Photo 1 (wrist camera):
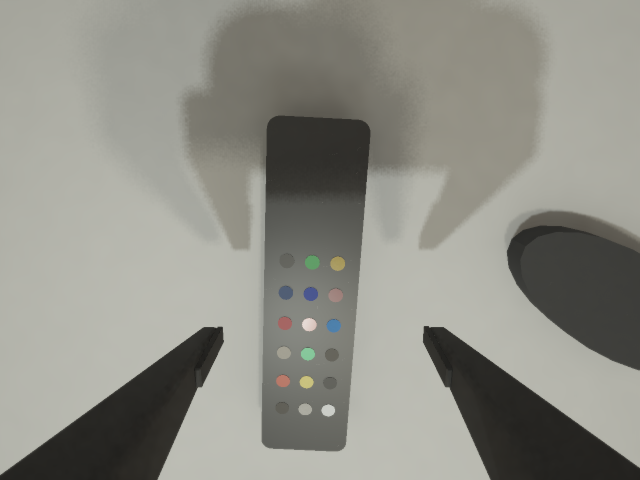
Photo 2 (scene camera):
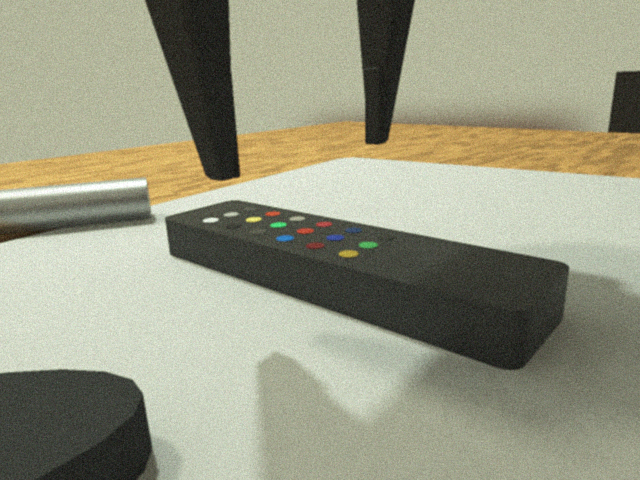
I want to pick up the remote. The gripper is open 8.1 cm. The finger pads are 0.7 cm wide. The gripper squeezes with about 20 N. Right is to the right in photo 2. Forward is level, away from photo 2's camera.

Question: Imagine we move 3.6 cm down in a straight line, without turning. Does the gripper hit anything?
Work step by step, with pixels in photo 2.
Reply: Path of the gripper's tip: (313, 157) to (317, 249)
Height above the table: 5.0 cm to 1.4 cm
Nothing is in the way.
Answer: No.
